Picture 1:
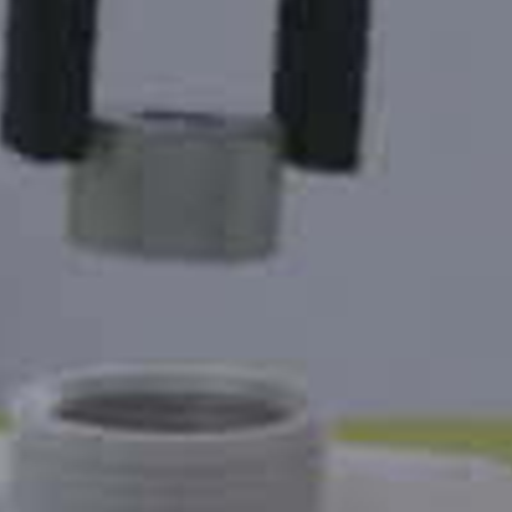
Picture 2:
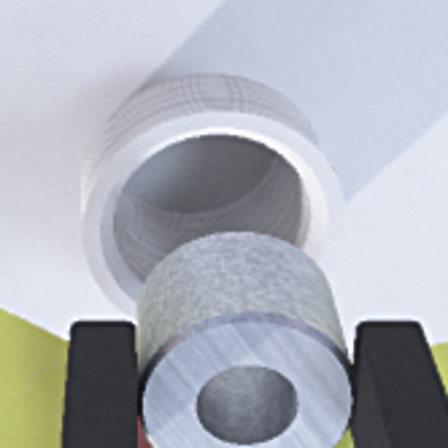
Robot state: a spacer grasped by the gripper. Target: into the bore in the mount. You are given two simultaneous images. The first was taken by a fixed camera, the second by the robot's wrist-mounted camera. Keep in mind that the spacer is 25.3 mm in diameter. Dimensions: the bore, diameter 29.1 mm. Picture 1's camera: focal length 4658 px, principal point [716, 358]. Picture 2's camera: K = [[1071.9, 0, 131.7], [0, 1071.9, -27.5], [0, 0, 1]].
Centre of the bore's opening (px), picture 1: [170, 401]
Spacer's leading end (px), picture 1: [172, 245]
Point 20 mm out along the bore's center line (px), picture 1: [173, 238]
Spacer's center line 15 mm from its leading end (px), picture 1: [180, 121]
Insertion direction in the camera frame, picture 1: [-0.04, 0.98, 0.22]
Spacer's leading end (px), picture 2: [235, 314]
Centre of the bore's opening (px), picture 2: [214, 230]
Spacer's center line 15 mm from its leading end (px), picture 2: [246, 402]
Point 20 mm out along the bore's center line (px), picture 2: [235, 319]
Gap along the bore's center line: 19.2 mm
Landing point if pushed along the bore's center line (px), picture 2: [215, 229]
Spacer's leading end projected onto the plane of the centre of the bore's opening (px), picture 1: [169, 402]
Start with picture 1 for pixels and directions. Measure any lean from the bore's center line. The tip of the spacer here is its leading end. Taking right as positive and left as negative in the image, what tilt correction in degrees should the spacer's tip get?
3°
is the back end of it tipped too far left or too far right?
right
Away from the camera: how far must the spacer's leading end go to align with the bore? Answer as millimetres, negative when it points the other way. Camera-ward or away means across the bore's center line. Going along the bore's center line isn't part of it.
0.1
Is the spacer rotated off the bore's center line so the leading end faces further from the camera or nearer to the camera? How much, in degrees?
Nearer, 3 degrees
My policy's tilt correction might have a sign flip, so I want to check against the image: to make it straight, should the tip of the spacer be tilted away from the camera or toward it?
The tip should be tilted away from the camera.
